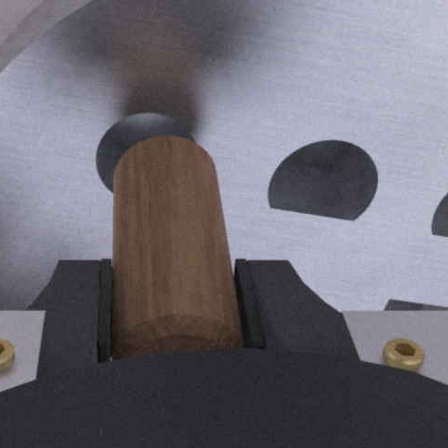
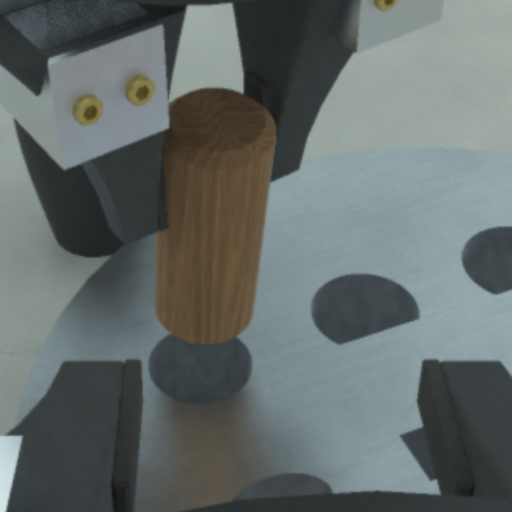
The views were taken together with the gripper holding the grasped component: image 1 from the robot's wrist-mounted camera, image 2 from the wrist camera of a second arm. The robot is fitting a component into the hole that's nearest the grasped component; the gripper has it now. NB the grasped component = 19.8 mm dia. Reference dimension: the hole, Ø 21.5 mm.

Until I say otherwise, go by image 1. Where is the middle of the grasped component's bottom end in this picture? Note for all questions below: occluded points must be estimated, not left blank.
(164, 173)
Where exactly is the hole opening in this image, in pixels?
(147, 160)
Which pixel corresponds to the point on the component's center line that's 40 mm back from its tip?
(175, 325)
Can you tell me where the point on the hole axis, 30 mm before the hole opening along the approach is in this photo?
(151, 244)
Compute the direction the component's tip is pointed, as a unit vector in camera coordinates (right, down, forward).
[0.00, -0.69, 0.72]
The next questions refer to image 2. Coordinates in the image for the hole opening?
(200, 364)
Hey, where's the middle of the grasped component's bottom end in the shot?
(203, 311)
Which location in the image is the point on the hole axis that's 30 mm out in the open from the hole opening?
(198, 255)
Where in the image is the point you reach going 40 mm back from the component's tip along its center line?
(214, 160)
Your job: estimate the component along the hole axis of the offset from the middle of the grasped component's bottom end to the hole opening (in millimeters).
10.9 mm
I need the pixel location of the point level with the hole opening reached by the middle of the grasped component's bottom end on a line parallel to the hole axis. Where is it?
(204, 348)
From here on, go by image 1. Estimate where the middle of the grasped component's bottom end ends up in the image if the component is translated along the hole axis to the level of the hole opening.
(162, 147)
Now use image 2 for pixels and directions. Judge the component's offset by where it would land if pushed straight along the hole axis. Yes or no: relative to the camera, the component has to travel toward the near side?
Yes
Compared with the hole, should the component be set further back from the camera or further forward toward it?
Further forward
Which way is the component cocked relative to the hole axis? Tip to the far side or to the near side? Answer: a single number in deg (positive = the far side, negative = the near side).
4
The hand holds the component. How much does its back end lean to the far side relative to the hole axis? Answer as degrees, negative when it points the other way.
-4
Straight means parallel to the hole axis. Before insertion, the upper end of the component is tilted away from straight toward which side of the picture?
Right
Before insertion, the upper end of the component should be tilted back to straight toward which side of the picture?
Left
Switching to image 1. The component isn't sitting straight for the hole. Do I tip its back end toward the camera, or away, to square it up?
Toward
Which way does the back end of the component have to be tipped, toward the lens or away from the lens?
Toward the lens
